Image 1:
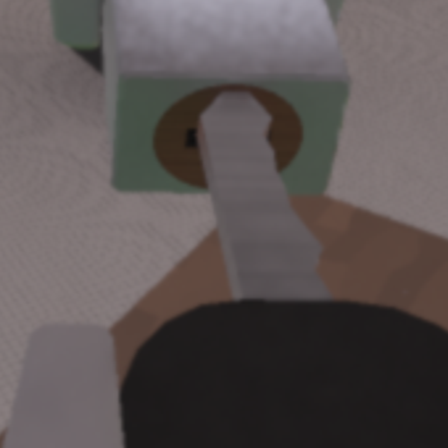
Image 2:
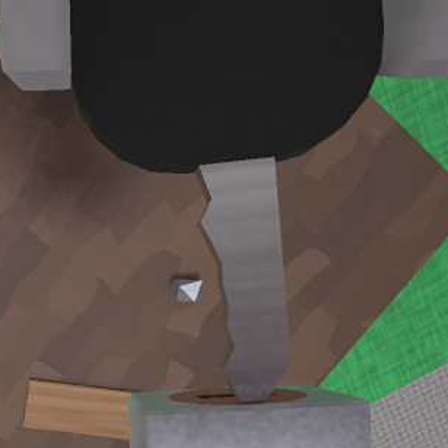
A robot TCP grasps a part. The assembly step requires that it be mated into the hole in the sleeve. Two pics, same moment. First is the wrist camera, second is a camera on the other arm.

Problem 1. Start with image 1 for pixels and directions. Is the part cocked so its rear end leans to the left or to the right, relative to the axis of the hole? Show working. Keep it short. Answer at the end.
Tip at (233, 101)
20 mm back along its center line: (289, 303)
If it were straight, that would be at (274, 304)
The difference has a component of 14.9 px to the right
At about 14.59 px/mm, that's 14.9 / 14.59 = 1.0 mm
Its rear end leans asin(1.0 / 20) = 3° that way, so its tip points to the left
So: Right
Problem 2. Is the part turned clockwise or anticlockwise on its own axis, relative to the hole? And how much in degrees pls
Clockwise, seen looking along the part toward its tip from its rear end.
4 degrees clockwise
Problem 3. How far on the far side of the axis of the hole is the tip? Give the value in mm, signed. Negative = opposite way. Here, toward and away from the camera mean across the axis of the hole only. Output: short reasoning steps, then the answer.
Image 1: tip at (233, 101), hole at (227, 138)
Image 2: tip at (250, 399), hole at (235, 395)
Let g be the gap along the axis, d the offset away from image 1's camera, and s the offset to the right in image 1
s ≈ 1.1 mm
In image 1 it looks -3.0 mm out along the axis: 0.73 g + 0.69 d - 0.01 s = -3.0
In image 2 it looks -0.3 mm out along the axis: 0.99 g + 0.11 d - 0.06 s = -0.3
Solving: g = 0.3 mm, d = -4.6 mm
So: -4.6
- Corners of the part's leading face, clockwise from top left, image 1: (223, 91), (248, 92), (243, 110), (219, 110)
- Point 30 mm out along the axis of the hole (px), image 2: (223, 83)
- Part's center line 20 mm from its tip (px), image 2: (231, 174)
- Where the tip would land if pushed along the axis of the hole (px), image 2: (250, 401)
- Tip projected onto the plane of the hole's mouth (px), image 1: (233, 99)
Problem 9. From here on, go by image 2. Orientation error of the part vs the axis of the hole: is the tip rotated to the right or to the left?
Right
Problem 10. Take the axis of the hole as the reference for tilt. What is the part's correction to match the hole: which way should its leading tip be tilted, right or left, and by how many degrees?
Left, 3 degrees
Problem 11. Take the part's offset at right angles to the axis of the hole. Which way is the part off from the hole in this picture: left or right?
right
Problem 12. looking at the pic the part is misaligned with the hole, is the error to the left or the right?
to the right
